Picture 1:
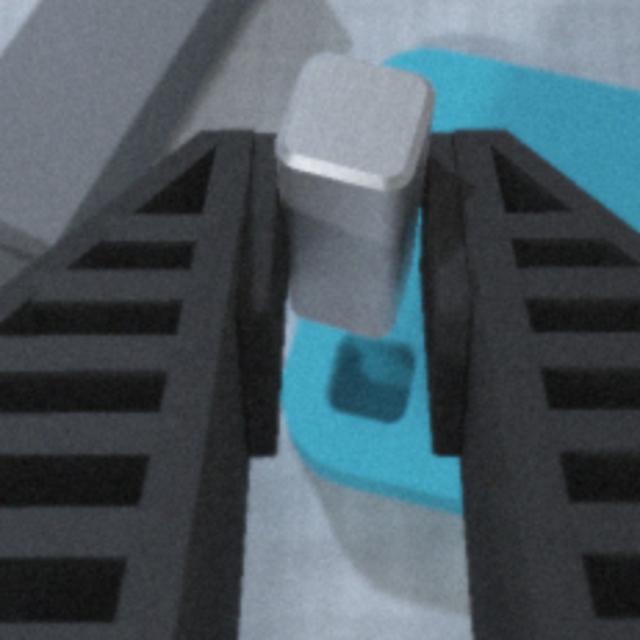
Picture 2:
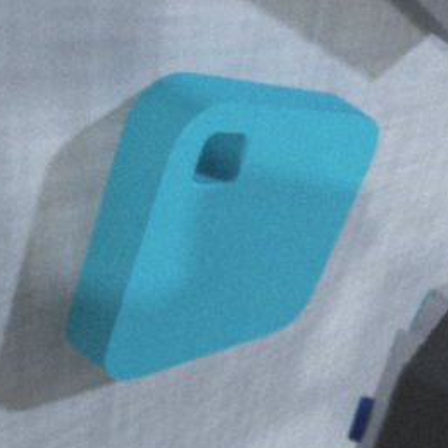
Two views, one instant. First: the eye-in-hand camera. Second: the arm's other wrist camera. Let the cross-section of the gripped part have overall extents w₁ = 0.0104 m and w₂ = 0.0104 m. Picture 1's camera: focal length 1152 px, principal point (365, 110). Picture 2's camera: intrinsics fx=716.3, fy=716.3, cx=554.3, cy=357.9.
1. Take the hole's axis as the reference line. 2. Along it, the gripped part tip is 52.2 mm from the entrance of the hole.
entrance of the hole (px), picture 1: (373, 378)
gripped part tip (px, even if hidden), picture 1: (351, 281)
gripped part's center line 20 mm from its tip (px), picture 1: (354, 184)
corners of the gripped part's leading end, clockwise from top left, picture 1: (320, 229), (408, 252), (384, 336), (293, 311)
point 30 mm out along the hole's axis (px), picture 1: (378, 307)
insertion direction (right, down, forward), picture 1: [-0.01, 0.48, 0.88]
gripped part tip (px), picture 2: (427, 307)
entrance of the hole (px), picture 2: (221, 160)
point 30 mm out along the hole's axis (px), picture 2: (342, 244)
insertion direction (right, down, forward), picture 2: [-0.82, -0.56, 0.11]
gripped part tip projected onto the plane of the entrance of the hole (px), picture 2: (203, 152)
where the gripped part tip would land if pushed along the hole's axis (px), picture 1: (350, 414)

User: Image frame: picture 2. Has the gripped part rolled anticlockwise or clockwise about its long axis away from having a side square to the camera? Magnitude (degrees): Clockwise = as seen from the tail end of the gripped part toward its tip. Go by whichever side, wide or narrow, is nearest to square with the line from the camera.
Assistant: 22 deg anticlockwise

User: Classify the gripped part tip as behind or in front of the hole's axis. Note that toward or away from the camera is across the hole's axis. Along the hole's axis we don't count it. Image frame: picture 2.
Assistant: in front

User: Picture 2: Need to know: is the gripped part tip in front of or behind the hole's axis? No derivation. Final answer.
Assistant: in front

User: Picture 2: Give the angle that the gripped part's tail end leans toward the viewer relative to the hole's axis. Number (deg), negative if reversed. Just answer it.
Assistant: -3

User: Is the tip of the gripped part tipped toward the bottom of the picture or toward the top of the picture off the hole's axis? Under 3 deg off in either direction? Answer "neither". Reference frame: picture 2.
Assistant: neither

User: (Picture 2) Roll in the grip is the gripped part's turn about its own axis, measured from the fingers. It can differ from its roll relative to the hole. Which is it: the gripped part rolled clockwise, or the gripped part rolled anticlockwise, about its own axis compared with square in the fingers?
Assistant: clockwise

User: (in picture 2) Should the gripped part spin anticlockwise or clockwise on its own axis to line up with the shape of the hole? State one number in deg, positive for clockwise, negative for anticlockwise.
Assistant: -2
